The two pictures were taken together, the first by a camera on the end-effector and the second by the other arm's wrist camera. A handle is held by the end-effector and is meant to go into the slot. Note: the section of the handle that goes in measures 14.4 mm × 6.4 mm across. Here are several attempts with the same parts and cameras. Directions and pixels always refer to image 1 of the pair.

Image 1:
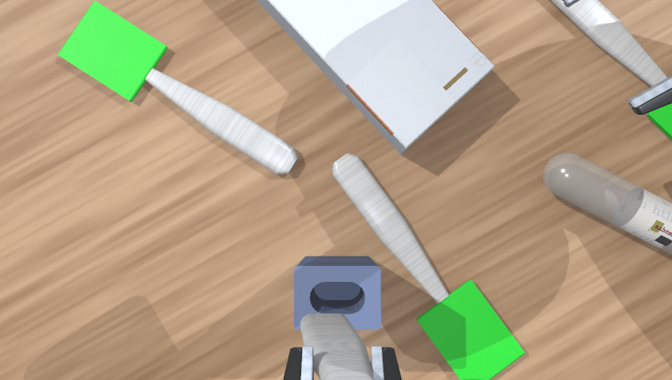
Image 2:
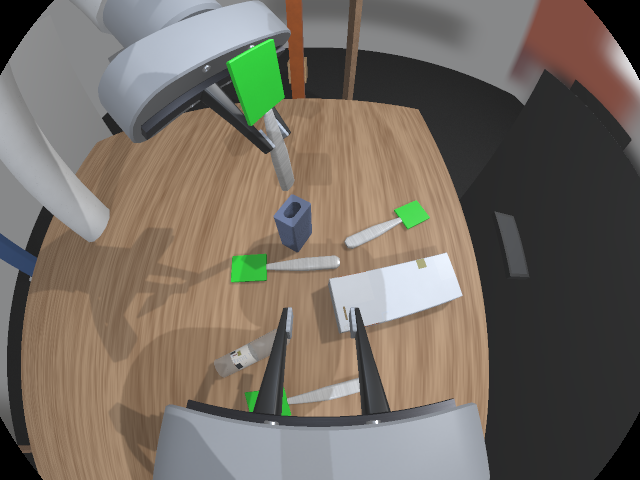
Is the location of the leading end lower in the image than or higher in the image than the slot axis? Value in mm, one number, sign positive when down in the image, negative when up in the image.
3.8

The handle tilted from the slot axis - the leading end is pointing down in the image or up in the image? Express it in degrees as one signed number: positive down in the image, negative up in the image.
-0.2
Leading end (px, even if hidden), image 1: [323, 321]
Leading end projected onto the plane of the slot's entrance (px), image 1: [325, 308]

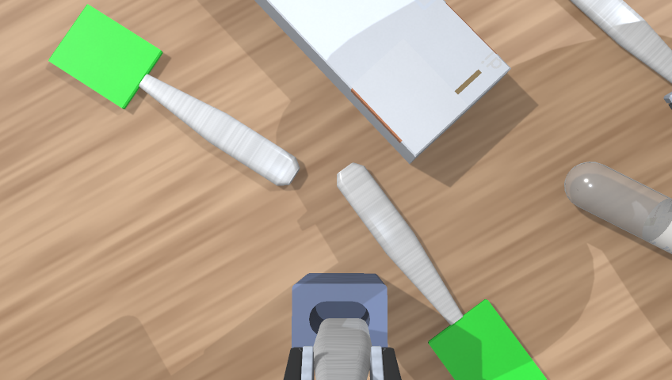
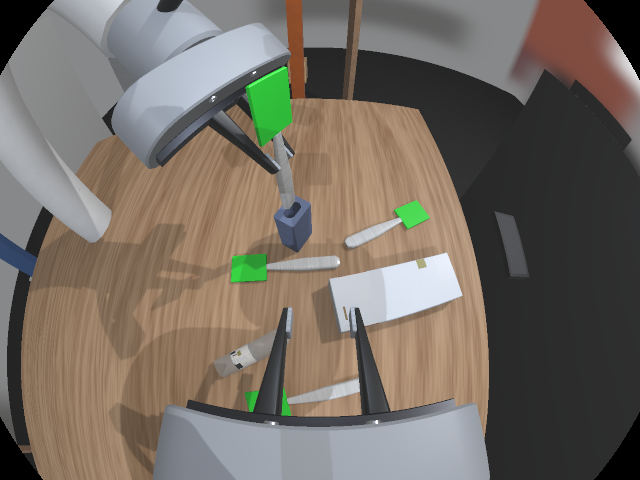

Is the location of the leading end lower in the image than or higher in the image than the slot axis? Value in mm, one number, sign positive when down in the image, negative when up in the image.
1.2

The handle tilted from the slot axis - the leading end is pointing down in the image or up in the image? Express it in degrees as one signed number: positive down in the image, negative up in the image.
-0.3
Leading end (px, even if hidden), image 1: [344, 326]
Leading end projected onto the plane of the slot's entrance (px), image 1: [344, 323]
